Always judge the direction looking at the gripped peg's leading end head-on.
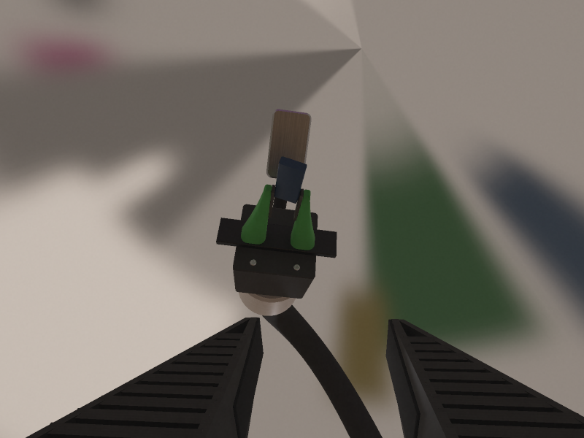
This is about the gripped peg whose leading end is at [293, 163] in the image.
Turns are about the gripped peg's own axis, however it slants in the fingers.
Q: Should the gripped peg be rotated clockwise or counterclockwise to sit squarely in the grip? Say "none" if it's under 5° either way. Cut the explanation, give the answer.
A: Counterclockwise
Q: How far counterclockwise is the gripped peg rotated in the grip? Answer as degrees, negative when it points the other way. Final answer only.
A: -13
